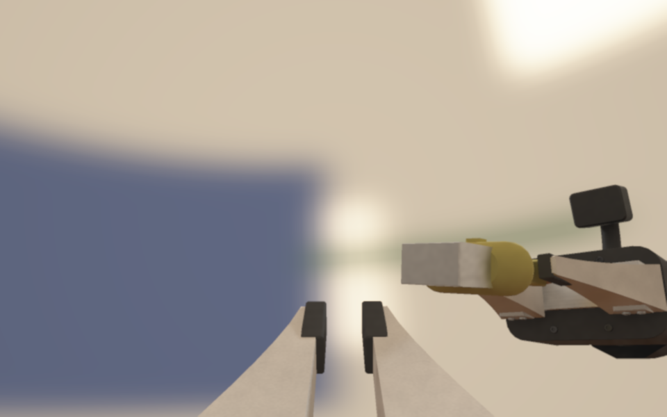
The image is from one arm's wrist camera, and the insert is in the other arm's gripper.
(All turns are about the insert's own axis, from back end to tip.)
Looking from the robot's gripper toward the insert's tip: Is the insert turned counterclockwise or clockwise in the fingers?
counterclockwise
